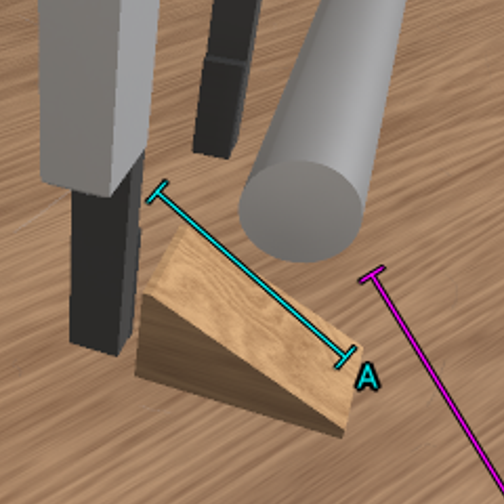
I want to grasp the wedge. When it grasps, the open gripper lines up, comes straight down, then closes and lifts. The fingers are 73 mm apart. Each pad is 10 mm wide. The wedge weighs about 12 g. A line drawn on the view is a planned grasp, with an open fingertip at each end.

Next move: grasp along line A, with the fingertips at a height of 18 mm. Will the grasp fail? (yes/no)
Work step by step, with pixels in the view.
Open fingertips: (157, 191) and (345, 357)
Way in: clear.
The fingers overlap it by 4 mm from their tips.
They meet a corner or a slope.
That's too steep for friction to hold.
Answer: yes
